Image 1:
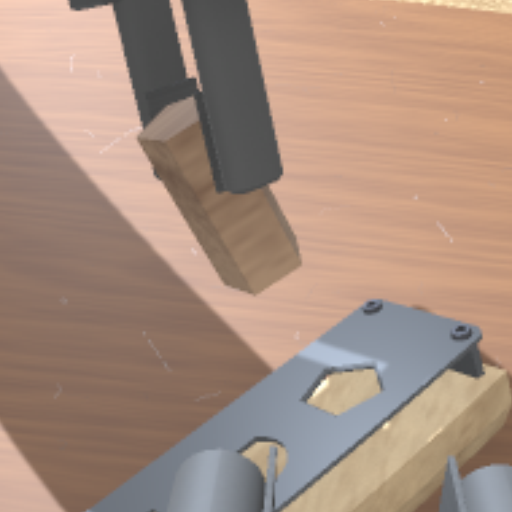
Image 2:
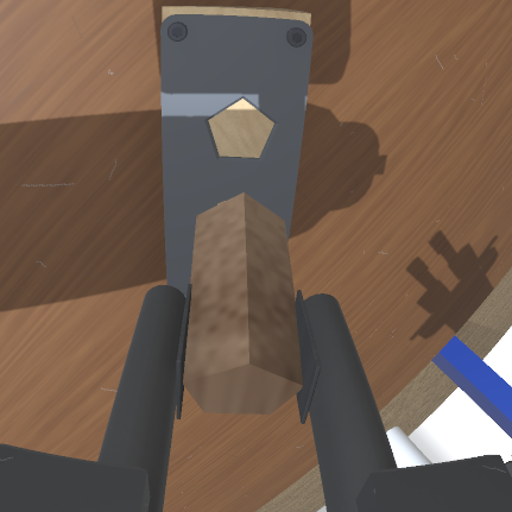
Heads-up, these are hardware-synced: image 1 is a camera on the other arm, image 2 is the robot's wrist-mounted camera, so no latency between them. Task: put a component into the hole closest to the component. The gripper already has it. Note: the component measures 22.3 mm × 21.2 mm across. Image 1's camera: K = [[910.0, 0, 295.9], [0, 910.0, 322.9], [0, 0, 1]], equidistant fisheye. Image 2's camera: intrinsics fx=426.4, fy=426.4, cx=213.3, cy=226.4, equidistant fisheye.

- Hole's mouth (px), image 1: (343, 386)
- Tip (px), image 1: (265, 266)
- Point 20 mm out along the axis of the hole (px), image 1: (323, 328)
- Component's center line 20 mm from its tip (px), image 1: (230, 204)
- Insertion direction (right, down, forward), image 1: [0.30, 0.82, 0.48]
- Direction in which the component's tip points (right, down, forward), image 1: [0.41, 0.72, 0.55]
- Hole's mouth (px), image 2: (241, 132)
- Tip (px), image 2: (239, 228)
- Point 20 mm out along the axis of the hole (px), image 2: (243, 155)
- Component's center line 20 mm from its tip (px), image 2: (240, 288)
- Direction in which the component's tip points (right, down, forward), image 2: [0.03, -0.67, 0.75]
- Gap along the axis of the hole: 45.3 mm
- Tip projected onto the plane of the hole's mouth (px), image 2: (236, 159)
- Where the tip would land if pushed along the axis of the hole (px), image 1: (316, 405)
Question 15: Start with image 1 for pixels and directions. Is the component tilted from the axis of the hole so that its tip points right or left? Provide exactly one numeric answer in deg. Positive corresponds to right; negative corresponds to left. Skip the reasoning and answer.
8
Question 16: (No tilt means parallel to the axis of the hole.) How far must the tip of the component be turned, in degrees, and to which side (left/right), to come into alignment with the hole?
8 degrees, left
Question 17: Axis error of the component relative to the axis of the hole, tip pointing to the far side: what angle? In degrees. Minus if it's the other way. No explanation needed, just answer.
5
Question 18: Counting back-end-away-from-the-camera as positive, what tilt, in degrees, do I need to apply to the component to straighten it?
5 degrees
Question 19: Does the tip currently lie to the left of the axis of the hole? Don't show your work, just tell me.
Yes
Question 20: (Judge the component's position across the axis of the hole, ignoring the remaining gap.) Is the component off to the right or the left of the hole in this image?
The left
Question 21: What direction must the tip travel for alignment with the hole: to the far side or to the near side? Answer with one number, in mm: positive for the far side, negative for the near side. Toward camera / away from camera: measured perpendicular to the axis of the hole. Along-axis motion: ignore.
4.3
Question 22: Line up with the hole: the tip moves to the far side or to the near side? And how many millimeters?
4.3 mm to the far side
